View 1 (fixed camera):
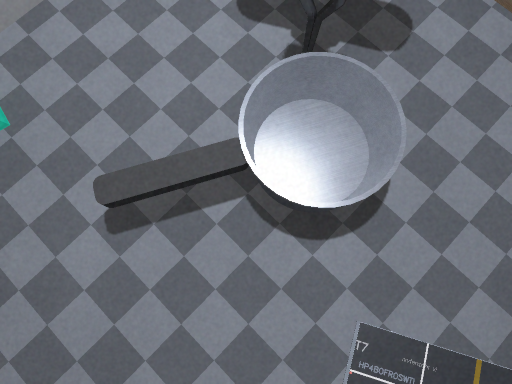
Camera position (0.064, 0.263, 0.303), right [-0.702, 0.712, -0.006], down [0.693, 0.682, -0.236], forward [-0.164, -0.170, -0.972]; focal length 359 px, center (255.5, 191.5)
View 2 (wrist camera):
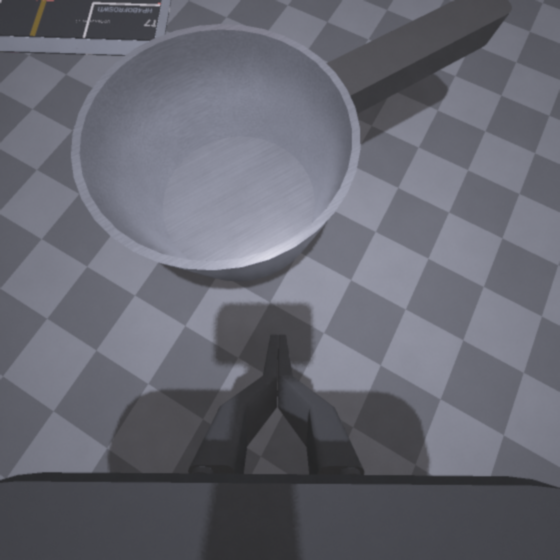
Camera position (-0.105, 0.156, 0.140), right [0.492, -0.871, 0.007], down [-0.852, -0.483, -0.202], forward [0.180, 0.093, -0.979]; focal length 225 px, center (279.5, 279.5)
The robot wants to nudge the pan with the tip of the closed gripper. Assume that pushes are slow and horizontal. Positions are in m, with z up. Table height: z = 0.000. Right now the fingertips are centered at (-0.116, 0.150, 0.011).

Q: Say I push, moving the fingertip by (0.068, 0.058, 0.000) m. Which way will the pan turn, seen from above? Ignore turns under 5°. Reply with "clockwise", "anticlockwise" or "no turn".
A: no turn

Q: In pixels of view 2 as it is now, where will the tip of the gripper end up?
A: (250, 204)

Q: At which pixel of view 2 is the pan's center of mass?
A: (245, 176)

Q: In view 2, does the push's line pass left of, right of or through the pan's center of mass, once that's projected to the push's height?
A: Through it

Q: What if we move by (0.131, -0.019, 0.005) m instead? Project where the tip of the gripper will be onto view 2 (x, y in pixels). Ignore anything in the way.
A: (407, 175)

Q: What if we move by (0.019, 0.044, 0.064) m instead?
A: (182, 240)
